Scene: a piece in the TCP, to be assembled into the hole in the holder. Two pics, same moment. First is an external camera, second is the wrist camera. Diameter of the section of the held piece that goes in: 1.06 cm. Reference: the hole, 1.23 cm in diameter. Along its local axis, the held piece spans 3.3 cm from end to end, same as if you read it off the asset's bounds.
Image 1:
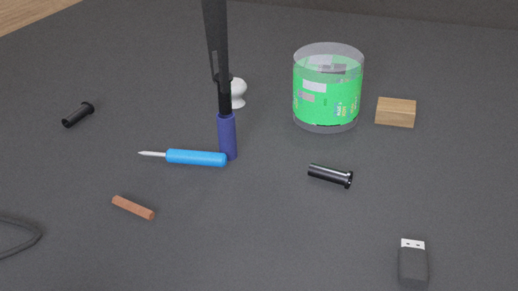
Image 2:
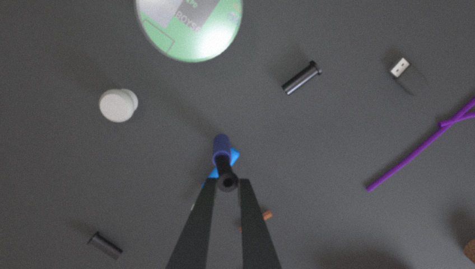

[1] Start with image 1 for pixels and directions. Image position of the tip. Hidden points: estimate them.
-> (225, 111)
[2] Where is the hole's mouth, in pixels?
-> (225, 114)
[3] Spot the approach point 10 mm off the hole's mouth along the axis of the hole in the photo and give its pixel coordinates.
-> (224, 103)
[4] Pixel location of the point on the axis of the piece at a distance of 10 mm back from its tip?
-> (225, 101)
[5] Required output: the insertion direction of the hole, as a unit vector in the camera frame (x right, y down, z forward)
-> [0.03, 0.82, 0.57]
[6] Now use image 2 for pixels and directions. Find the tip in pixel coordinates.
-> (222, 160)
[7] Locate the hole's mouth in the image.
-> (221, 159)
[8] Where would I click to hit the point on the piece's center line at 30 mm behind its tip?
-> (227, 180)
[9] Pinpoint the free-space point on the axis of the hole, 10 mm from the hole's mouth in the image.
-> (222, 165)
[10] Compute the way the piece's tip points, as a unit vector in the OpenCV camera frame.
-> [-0.17, -0.32, 0.93]
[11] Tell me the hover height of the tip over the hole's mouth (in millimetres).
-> 3.1 mm
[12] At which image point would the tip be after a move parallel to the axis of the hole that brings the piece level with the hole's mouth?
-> (222, 159)
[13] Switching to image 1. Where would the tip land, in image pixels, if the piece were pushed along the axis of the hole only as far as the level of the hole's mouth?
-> (225, 114)
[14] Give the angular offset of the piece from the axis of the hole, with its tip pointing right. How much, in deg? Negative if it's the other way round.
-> -1
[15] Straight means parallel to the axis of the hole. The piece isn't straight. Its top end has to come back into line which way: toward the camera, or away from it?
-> away
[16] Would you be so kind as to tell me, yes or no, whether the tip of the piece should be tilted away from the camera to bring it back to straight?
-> No
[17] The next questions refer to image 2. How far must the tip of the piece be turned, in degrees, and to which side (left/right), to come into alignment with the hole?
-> 6 degrees, right
